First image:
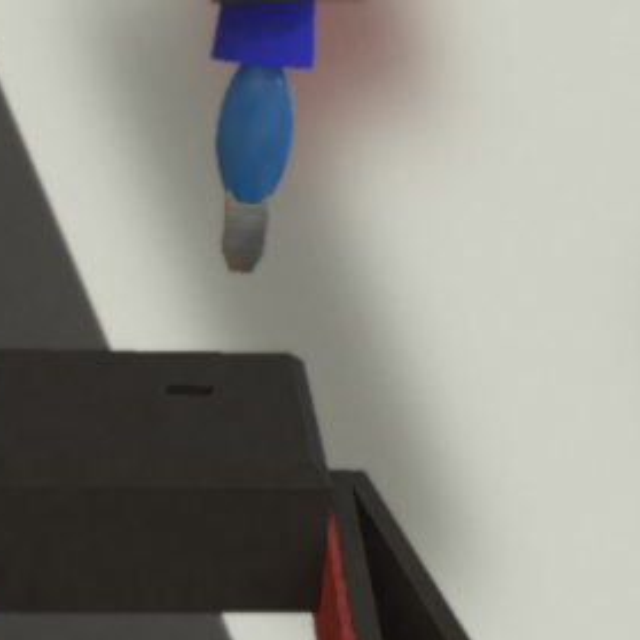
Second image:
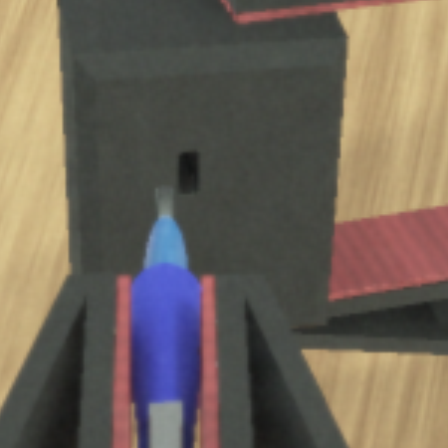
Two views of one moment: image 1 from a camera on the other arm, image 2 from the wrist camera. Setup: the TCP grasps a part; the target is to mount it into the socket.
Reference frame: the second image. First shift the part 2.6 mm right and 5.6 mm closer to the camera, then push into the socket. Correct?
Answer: Not yet. That move goes the wrong way. Swing the part's back end 8° right and 6° farther from the camera, pivoting on its tip. Move the part 2.6 mm right and 5.6 mm farther from the camera. Then push it straight in.
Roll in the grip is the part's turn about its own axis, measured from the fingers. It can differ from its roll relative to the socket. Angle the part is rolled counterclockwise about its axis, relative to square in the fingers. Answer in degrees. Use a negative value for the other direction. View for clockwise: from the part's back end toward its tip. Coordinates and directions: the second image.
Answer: 0
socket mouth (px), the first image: (188, 389)
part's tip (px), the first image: (240, 271)
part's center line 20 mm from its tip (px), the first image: (263, 52)
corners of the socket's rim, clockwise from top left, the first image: (164, 384), (212, 385), (213, 394), (165, 394)
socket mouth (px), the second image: (188, 173)
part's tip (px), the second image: (165, 195)
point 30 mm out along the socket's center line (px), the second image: (247, 365)
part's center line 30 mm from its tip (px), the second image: (166, 392)
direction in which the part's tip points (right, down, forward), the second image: [-0.05, -0.59, 0.80]
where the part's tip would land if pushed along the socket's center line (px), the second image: (148, 133)
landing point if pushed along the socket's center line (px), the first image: (235, 372)
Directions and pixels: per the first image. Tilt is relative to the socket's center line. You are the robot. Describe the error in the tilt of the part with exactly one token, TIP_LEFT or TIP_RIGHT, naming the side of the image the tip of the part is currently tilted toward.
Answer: TIP_LEFT
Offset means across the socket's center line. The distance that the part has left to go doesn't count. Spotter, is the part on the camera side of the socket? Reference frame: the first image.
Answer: No
